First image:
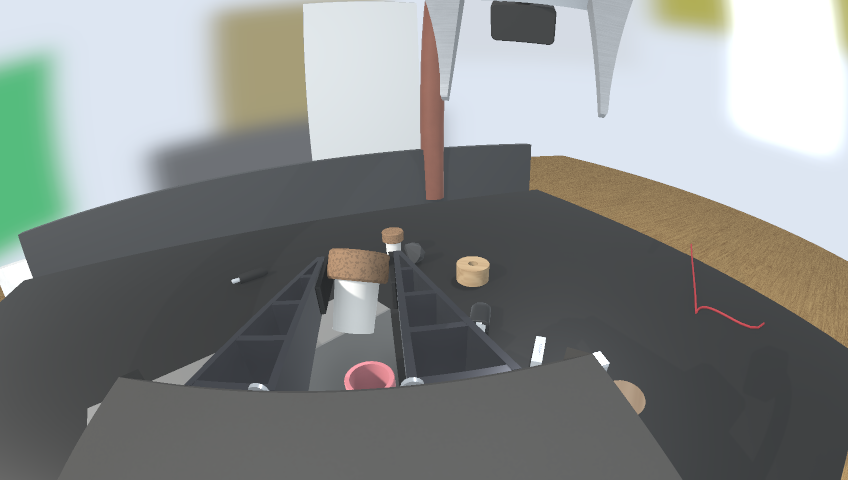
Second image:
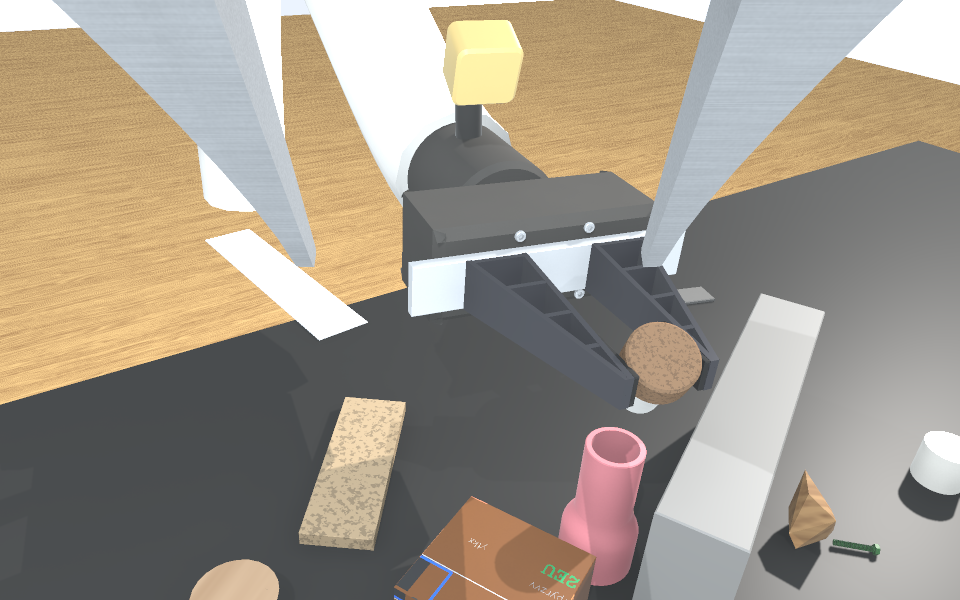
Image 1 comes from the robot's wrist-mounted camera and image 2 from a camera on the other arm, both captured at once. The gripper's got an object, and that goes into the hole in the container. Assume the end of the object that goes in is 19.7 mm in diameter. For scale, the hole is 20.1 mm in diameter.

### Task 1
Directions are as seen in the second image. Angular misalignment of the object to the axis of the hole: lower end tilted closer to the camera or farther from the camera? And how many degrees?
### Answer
farther, 30°
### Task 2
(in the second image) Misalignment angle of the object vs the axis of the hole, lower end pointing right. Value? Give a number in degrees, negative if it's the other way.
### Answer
-11
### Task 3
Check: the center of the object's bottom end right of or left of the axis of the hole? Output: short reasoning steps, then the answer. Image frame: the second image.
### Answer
Lower end at [637, 391], hole at [615, 446]
Gap along the axis ≈ 29.3 mm
Pushed straight in, it lands at [625, 447]
Its miss has a component of 9.5 px right
Scale that way ≈ 2.49 px/mm
Offset = 9.5 / 2.49 = 3.8 mm
Answer: right
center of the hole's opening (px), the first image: [369, 377]
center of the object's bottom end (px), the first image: [353, 330]
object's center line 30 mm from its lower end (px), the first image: [358, 263]
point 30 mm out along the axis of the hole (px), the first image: [360, 331]
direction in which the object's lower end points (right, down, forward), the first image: [-0.08, 0.99, -0.14]
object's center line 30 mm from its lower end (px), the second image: [660, 361]
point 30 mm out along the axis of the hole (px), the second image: [627, 388]
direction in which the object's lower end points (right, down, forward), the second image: [-0.09, 0.46, 0.88]
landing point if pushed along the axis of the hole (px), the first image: [362, 375]
